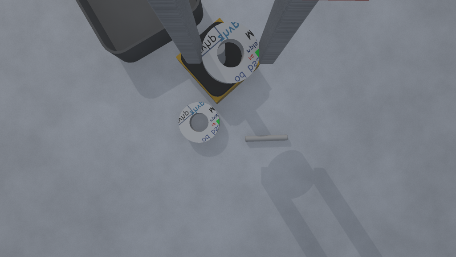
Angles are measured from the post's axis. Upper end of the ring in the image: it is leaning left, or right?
right
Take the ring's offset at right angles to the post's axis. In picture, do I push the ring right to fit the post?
No
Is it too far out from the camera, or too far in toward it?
Too far in toward the camera, 12.5 mm.
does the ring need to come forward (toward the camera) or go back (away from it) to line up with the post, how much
back, 12.5 mm
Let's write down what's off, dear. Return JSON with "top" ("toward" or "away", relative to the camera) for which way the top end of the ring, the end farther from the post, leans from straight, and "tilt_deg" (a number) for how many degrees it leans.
{"top": "toward", "tilt_deg": 9.8}
